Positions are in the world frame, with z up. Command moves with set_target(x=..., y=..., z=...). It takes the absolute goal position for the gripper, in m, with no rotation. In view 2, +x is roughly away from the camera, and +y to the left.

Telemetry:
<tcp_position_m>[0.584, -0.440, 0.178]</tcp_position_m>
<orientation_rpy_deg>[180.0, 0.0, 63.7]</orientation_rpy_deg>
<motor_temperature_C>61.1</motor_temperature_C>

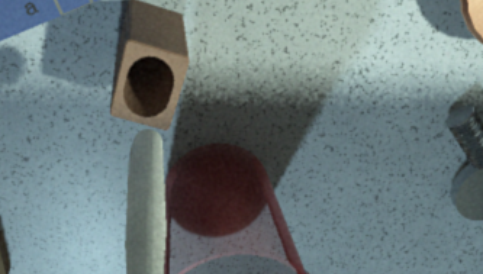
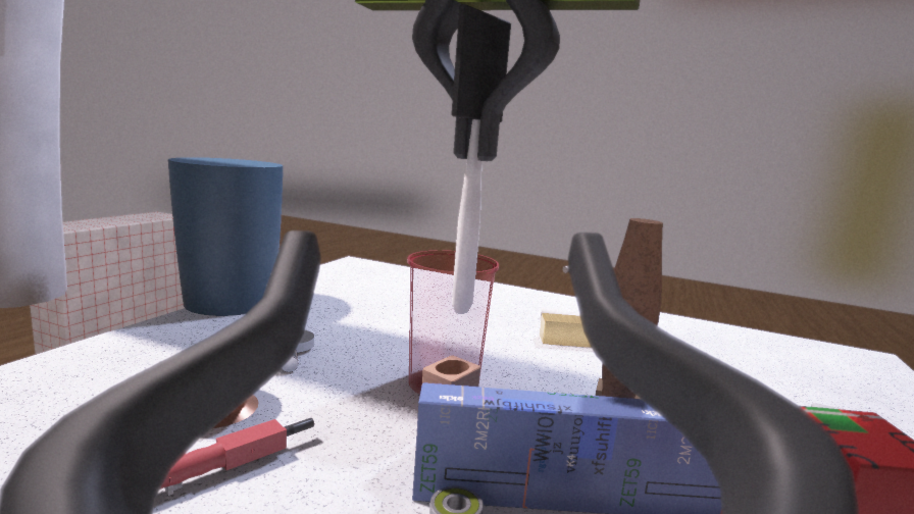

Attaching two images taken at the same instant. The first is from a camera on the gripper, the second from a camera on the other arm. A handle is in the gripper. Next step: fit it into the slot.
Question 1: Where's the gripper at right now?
[0.584, -0.440, 0.178]
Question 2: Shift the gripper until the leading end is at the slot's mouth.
set_target(x=0.581, y=-0.438, z=0.153)
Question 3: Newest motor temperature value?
61.1 C
